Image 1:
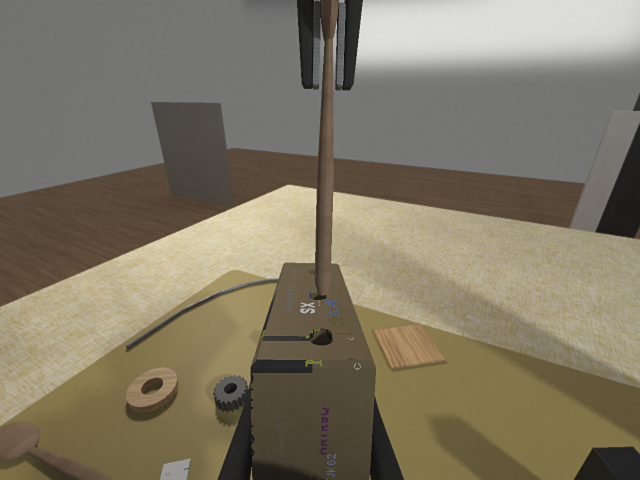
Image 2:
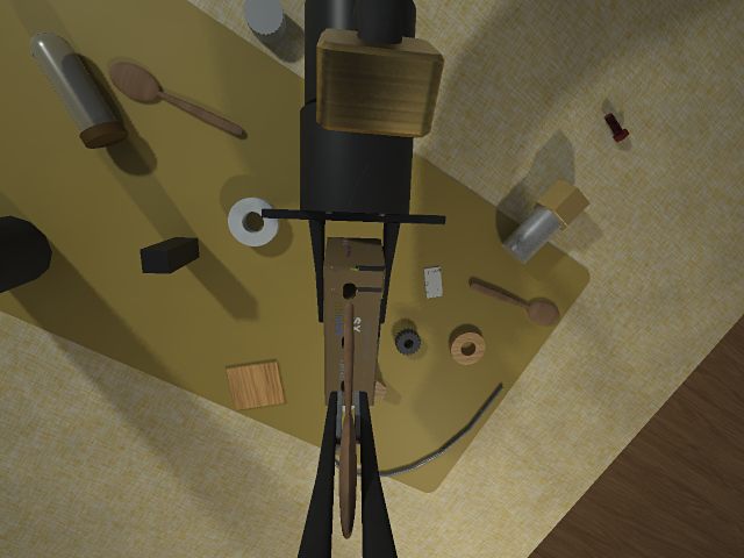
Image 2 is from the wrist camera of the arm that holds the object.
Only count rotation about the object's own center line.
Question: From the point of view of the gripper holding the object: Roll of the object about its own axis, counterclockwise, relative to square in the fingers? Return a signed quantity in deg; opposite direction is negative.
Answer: 0.0

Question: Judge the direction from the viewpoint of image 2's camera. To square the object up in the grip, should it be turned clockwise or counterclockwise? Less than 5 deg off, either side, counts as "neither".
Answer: neither

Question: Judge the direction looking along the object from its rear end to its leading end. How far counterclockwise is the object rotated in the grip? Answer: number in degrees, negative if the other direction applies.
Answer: 0.0
